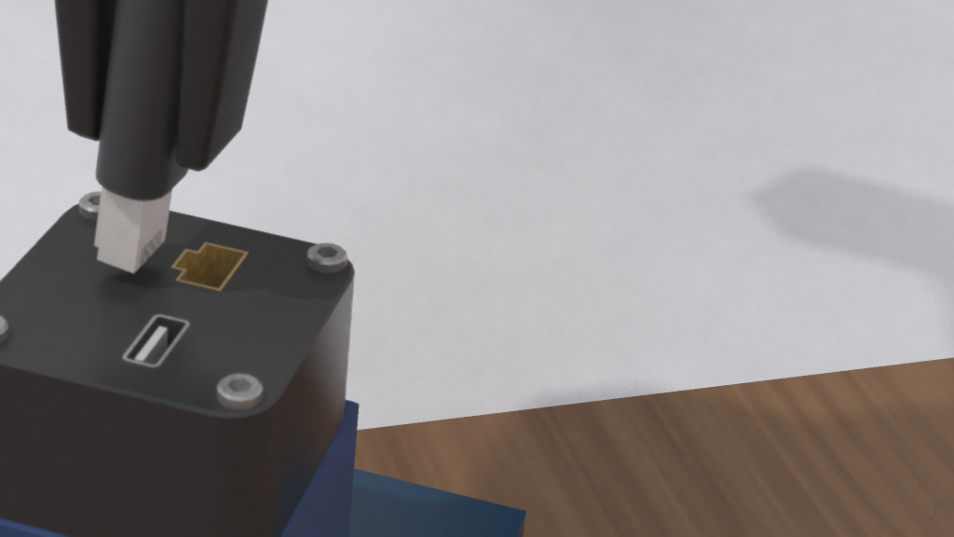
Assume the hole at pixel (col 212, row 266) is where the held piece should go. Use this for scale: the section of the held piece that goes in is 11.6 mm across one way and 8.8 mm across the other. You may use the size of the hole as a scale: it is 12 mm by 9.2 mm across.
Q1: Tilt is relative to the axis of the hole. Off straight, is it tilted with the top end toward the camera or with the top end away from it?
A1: Top toward
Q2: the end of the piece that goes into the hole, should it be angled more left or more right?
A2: right
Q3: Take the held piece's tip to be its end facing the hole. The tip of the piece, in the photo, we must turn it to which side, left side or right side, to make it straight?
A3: right
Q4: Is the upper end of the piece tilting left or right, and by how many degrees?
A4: Right, 7 degrees
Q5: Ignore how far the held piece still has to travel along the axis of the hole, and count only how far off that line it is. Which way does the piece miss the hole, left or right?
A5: left
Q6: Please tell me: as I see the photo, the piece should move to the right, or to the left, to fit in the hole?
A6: To the right
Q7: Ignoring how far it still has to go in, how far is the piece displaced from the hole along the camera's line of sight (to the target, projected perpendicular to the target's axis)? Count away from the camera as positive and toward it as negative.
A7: -1 mm
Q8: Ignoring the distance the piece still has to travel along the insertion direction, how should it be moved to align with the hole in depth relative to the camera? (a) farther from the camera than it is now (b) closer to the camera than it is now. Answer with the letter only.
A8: a
